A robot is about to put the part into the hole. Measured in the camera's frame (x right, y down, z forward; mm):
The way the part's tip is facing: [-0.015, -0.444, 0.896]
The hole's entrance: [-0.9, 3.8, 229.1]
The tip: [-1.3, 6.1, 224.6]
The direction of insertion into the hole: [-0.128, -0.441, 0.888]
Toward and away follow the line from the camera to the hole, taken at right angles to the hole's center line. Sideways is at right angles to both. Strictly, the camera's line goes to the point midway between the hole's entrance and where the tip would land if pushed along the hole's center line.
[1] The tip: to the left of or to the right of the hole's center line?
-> Left
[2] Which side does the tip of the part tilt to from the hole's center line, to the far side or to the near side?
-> Far side
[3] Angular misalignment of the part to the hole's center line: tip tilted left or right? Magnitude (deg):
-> 6° right
